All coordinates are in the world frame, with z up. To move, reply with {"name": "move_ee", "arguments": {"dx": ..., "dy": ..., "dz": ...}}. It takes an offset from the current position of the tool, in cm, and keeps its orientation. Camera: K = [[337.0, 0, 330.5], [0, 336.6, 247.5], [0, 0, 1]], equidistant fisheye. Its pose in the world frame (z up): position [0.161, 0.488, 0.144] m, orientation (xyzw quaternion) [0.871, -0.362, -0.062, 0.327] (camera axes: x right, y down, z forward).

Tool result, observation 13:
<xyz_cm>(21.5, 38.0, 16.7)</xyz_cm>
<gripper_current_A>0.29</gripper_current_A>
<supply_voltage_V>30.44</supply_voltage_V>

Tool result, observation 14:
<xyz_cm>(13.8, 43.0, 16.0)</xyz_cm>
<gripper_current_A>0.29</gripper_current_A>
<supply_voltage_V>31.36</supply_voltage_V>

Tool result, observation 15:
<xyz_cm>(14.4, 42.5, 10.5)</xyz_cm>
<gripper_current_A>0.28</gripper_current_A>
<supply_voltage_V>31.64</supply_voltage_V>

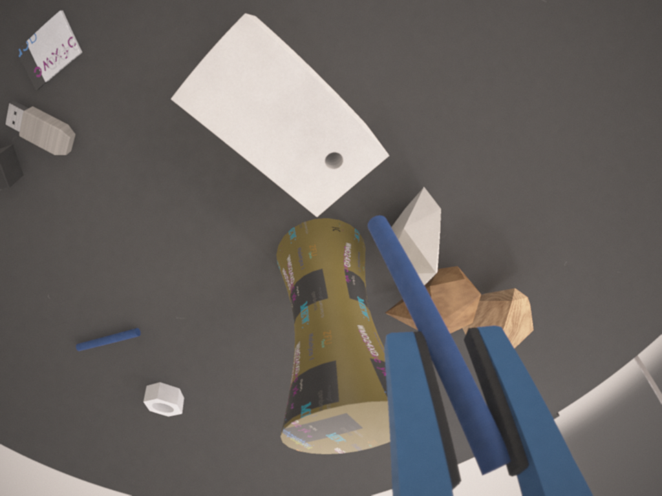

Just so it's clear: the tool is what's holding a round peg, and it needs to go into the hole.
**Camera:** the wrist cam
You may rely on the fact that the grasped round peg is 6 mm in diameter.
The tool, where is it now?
(14.4, 42.5, 10.5)

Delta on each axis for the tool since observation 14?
(0.6, -0.5, -5.5)

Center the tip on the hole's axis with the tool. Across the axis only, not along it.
{"name": "move_ee", "arguments": {"dx": -0.1, "dy": 1.3, "dz": 0.0}}

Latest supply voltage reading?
31.64 V

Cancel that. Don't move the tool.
{"name": "move_ee", "arguments": {"dx": 0.0, "dy": 0.0, "dz": 0.0}}
